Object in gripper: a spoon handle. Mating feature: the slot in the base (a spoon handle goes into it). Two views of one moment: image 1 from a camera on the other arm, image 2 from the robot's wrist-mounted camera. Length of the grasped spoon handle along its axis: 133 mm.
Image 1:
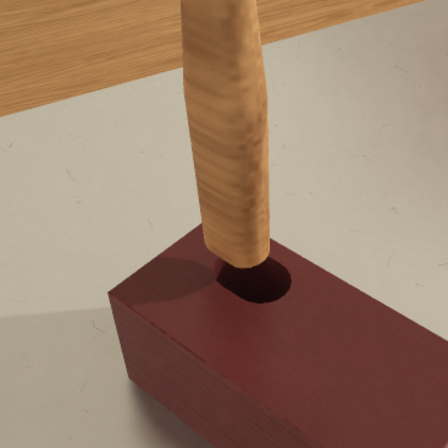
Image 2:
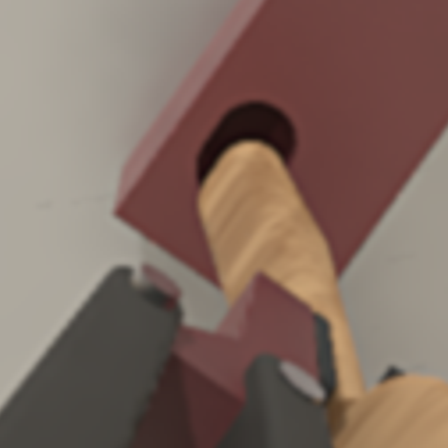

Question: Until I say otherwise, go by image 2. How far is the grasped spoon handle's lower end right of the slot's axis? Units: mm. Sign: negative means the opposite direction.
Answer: -1.6

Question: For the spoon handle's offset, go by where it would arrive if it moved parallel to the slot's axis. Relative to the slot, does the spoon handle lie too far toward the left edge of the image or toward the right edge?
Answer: It lies too far toward the left edge.

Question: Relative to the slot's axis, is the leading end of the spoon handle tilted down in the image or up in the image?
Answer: Up

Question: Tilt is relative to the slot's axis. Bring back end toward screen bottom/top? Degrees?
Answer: Toward screen top, 1.9°

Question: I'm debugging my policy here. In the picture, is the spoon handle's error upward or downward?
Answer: Downward

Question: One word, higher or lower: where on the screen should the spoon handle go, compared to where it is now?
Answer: higher

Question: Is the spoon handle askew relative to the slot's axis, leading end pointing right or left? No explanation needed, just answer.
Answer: Left

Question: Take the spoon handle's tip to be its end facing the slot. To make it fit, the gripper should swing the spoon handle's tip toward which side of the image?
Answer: Right
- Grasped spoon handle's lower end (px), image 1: [237, 254]
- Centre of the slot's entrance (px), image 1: [251, 274]
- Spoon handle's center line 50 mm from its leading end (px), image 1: [223, 71]
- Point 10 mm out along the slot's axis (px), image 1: [252, 245]
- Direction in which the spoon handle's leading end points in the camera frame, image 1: [0.02, 0.60, 0.80]
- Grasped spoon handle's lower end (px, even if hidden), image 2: [238, 182]
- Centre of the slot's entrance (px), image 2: [246, 155]
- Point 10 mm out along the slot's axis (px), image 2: [248, 168]
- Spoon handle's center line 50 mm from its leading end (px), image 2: [282, 286]
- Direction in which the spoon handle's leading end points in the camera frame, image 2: [-0.10, -0.09, 0.99]
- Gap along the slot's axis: 5.0 mm
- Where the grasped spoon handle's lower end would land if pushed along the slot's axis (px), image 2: [237, 175]
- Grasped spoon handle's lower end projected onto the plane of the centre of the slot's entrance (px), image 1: [237, 268]

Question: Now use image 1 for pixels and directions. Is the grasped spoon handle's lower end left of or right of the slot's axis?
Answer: Left

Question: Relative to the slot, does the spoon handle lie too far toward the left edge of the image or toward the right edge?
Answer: It lies too far toward the left edge.
